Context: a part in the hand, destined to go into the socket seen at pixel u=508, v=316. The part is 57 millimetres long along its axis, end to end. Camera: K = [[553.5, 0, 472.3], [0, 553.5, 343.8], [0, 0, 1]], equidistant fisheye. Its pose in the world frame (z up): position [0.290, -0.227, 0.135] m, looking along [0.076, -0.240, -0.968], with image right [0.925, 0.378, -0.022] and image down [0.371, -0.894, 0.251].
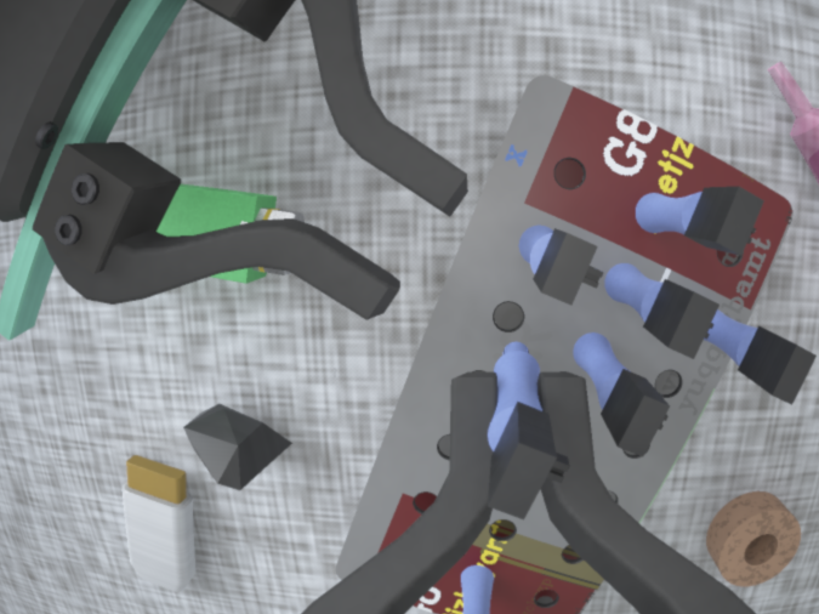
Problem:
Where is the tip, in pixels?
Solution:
(516, 354)
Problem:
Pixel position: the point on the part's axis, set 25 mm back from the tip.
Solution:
(517, 392)
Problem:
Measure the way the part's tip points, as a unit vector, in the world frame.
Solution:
[0.04, 0.01, -1.00]
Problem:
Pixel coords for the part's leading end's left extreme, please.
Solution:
(502, 354)
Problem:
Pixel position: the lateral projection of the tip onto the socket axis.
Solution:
(509, 322)
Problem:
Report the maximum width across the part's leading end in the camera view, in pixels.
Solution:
26
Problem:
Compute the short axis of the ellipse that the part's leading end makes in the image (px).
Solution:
25
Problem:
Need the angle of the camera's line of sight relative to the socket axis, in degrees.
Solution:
12
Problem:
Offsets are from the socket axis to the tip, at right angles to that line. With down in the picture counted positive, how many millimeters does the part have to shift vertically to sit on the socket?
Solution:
-7.0 mm
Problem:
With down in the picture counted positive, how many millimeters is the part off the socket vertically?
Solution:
7.0 mm
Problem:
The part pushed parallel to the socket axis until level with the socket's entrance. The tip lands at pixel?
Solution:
(514, 347)
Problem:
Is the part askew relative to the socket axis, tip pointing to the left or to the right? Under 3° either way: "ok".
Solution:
ok
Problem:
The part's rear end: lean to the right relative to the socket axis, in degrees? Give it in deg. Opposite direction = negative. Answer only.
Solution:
-2
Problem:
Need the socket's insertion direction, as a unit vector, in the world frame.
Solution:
[0.00, 0.00, -1.00]
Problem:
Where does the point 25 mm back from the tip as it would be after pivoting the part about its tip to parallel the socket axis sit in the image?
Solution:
(523, 393)
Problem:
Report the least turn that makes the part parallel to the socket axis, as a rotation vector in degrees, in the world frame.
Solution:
[0, 2, 0]
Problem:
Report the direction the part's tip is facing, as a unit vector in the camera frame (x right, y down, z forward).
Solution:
[0.06, -0.24, 0.97]
